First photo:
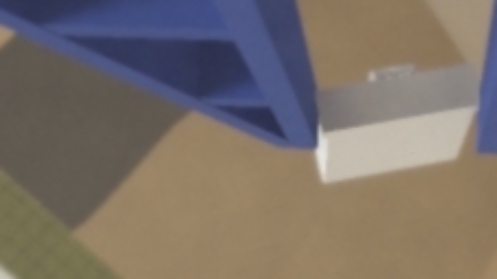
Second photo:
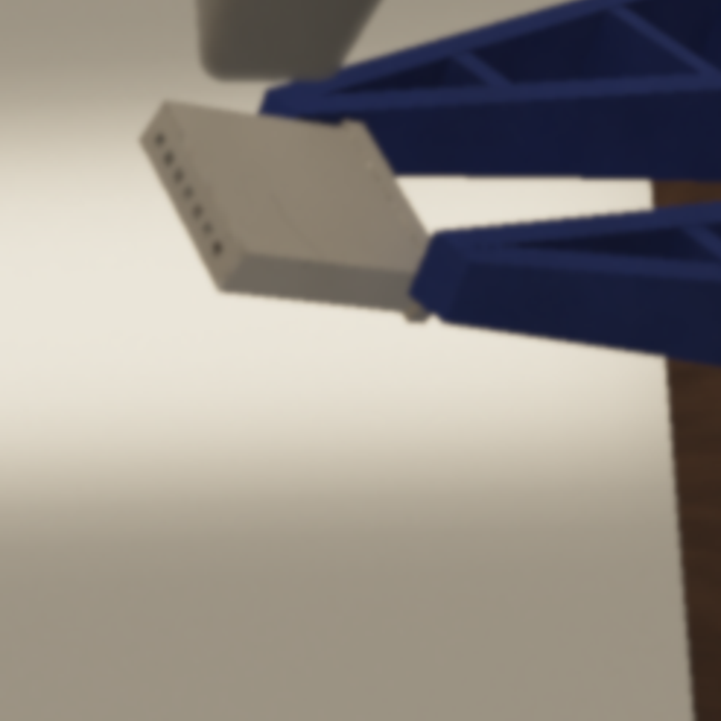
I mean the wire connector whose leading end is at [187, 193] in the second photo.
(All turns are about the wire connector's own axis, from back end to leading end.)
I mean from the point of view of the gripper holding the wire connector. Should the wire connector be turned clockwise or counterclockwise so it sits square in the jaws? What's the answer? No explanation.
clockwise
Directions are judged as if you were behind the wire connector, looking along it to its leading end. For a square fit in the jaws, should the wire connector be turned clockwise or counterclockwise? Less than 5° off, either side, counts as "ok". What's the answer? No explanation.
clockwise
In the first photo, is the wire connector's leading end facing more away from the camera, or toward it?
away
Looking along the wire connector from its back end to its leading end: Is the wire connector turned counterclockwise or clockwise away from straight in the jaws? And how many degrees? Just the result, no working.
counterclockwise, 14°
